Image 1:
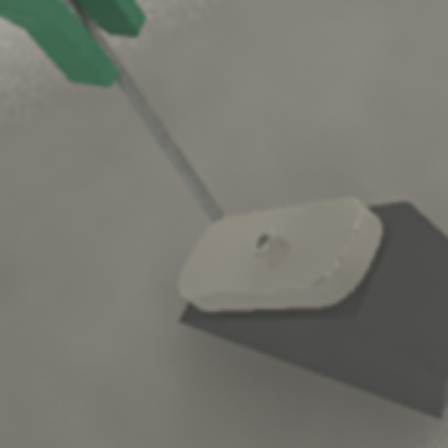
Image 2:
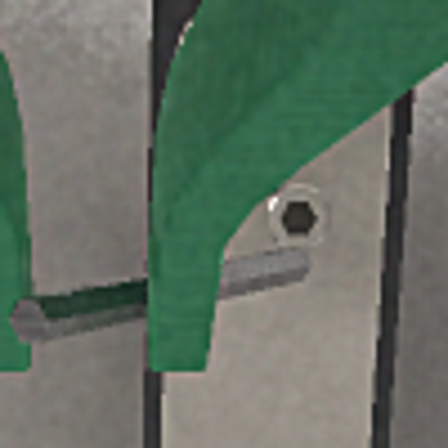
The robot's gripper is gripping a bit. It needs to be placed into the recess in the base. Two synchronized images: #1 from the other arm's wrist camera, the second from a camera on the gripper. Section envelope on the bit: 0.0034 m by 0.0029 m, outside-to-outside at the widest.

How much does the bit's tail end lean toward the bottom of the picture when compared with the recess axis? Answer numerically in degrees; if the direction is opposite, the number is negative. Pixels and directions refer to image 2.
3.8
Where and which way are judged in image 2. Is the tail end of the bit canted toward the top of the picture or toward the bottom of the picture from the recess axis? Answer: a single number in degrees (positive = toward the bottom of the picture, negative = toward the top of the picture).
3.8
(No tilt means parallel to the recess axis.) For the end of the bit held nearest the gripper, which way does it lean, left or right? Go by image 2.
left
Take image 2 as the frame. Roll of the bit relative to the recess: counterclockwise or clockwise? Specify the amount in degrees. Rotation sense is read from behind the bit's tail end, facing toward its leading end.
Can't tell exactly from this view: somewhere between 17.0 degrees clockwise and 14.0 degrees counterclockwise. A closer look or another angle would help.
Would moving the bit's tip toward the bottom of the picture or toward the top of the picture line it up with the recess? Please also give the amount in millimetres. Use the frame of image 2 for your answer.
4 mm up
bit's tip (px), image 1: [218, 218]
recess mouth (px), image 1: [261, 241]
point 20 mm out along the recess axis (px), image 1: [188, 184]
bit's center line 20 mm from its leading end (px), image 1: [162, 136]
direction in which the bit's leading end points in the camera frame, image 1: [0.50, 0.83, 0.27]
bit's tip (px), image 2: [296, 264]
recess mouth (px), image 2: [298, 218]
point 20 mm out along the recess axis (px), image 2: [302, 213]
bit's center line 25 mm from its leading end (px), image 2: [188, 286]
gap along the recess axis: 9 mm
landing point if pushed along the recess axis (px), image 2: [295, 263]
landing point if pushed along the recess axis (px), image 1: [250, 242]
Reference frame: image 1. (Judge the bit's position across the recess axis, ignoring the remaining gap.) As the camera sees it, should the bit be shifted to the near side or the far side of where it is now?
the near side
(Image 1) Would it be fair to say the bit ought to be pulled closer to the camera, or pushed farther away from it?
pulled
